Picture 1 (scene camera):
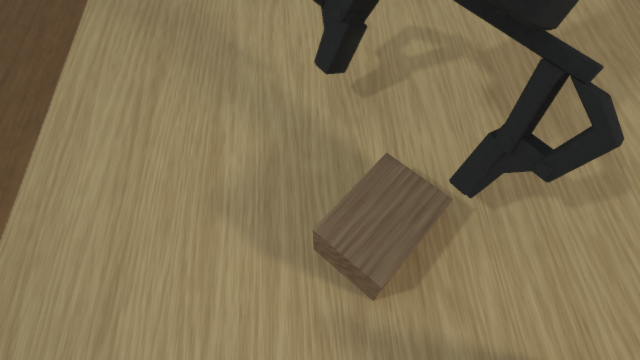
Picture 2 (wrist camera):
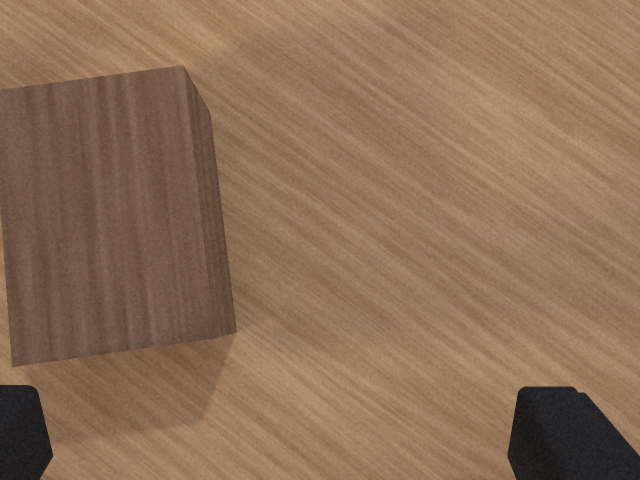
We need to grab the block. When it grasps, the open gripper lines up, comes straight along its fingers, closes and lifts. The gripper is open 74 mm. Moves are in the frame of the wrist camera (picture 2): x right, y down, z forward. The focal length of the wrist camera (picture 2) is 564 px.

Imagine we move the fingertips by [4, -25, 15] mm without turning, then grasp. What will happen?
A finger hits the block on the way in.

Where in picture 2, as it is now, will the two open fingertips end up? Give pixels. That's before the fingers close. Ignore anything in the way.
[106, 263] and [504, 263]

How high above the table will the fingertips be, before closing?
12 mm
